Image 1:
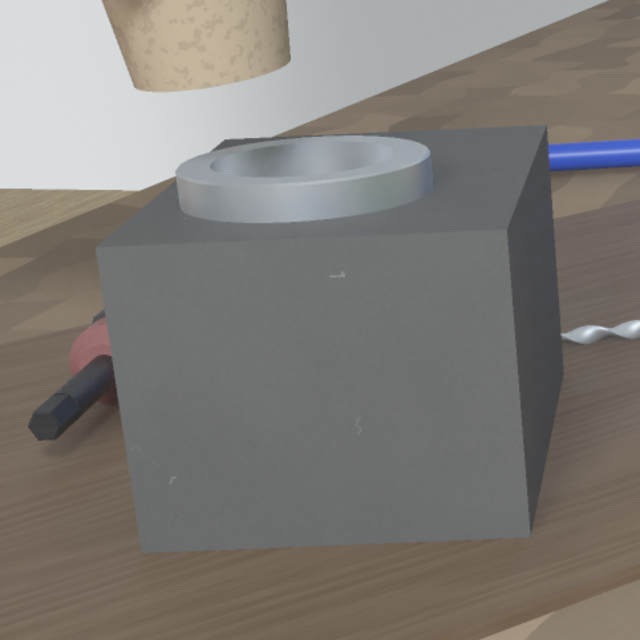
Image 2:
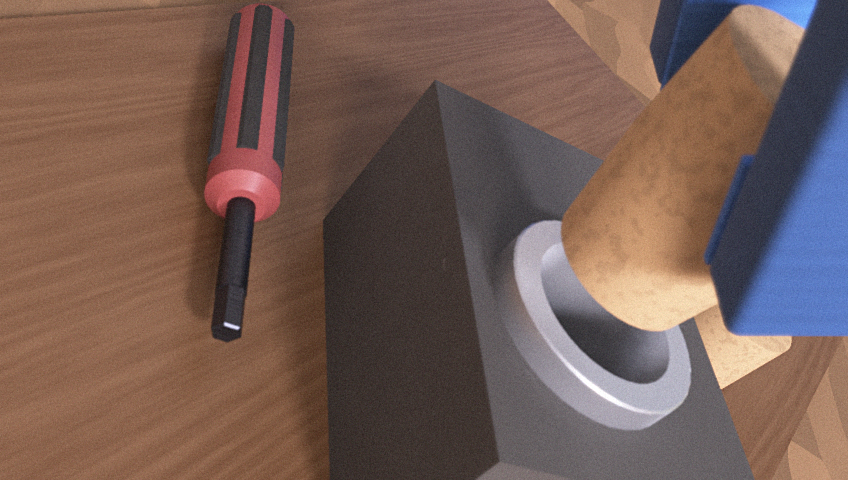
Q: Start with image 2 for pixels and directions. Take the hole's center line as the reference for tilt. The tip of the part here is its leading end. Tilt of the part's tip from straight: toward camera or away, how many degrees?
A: Away, 6°

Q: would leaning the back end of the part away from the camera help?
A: yes

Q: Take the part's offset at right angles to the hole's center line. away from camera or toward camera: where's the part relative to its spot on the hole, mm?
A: toward camera, 12 mm

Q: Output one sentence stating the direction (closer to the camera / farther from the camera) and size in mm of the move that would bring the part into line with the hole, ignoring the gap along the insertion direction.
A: Move it 12 mm farther from the camera.

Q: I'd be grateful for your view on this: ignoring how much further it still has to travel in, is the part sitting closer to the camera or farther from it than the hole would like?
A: closer
